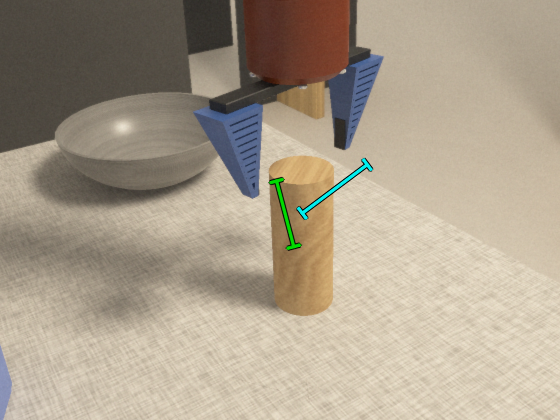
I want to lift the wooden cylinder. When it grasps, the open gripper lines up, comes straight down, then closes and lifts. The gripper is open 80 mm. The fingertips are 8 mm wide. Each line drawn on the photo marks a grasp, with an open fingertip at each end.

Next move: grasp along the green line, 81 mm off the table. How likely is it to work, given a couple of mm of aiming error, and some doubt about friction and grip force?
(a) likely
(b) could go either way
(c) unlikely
c
